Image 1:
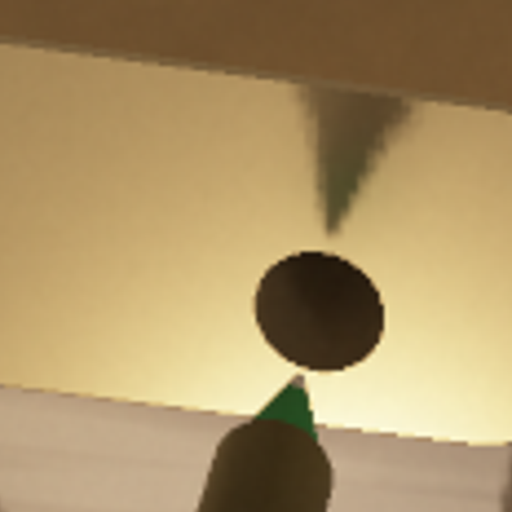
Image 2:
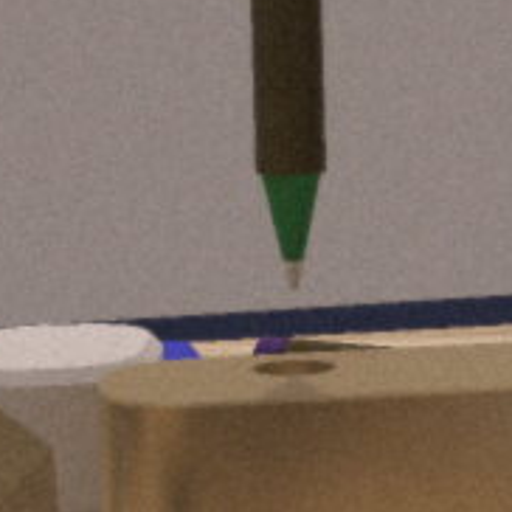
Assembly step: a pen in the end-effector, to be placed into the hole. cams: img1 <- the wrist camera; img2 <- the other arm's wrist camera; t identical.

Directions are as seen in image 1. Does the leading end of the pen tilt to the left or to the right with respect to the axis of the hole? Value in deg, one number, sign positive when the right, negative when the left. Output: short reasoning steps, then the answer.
Leading end at (299, 377)
10 mm back along its center line: (283, 435)
If it were straight, that would be at (282, 435)
The difference has a component of 0.4 px to the right
At about 12.5 px/mm, that's 0.4 / 12.5 = 0.0 mm
Its tail end leans asin(0.0 / 10) = 0° that way
So: 0

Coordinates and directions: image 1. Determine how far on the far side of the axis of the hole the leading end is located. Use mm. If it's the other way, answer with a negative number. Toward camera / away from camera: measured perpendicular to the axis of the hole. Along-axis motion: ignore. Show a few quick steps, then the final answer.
Image 1: leading end at (299, 377), hole at (319, 313)
Image 2: leading end at (294, 289), hole at (294, 367)
Let g be the gap along the axis, d the offset away from image 1's camera, and s the offset to the right in image 1
s ≈ -0.2 mm
In image 1 it looks 5.6 mm out along the axis: 0.46 g + 0.89 d = 5.6
In image 2 it looks 10.7 mm out along the axis: 0.98 g + 0.18 d + 0.02 s = 10.7
Solving: g = 10.8 mm, d = 0.7 mm
So: 0.7

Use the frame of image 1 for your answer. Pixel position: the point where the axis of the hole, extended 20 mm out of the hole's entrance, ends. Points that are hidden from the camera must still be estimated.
(288, 424)

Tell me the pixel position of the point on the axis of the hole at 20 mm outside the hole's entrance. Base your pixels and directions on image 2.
(290, 222)

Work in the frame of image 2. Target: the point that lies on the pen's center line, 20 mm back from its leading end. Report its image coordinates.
(290, 142)

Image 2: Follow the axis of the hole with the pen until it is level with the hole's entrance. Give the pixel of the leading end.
(295, 366)

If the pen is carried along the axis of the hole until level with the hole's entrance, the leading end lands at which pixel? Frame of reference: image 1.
(315, 319)
